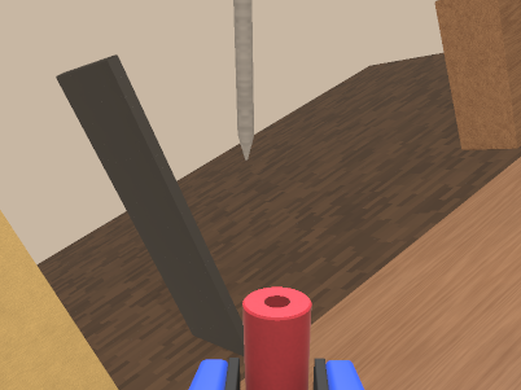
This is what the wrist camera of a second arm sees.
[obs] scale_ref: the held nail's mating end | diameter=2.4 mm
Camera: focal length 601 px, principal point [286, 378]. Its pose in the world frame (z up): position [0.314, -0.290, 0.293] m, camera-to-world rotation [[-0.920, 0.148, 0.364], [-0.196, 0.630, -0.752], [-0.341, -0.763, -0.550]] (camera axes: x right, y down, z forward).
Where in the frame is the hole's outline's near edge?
[277, 307]
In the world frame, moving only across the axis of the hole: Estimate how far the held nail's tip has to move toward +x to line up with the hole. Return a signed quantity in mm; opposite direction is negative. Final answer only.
-1.8
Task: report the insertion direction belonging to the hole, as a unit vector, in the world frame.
[0.34, 0.09, -0.94]
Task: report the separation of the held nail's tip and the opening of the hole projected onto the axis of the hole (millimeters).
28.9
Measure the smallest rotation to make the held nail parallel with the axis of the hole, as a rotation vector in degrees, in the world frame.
[1, 0, 0]
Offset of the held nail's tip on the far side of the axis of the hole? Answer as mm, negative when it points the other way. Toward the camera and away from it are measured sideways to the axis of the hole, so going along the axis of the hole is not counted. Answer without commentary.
-10.6
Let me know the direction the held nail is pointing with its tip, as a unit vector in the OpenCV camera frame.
[-0.01, 0.81, 0.59]
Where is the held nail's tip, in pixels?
[246, 159]
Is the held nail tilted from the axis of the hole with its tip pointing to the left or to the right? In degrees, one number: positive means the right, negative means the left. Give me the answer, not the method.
0
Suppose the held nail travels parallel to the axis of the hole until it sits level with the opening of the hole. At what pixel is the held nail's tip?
[250, 330]
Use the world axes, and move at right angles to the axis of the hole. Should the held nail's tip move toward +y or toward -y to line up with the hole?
-y
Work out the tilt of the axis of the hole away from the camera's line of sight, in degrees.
62
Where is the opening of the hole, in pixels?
[277, 301]
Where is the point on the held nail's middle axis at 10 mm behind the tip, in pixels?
[244, 85]
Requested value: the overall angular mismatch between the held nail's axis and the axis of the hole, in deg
1
